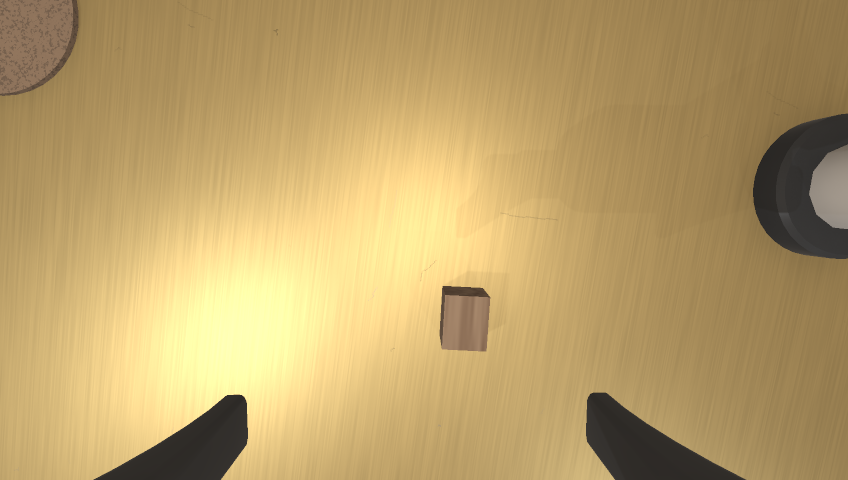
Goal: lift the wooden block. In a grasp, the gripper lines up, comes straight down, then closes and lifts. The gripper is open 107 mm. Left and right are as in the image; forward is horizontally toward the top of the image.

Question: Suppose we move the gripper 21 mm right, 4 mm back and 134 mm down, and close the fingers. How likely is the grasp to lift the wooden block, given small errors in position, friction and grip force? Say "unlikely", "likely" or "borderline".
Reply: likely

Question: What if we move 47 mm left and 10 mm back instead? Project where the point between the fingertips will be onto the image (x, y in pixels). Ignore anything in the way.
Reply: (268, 450)

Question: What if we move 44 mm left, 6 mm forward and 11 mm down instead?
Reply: (289, 384)
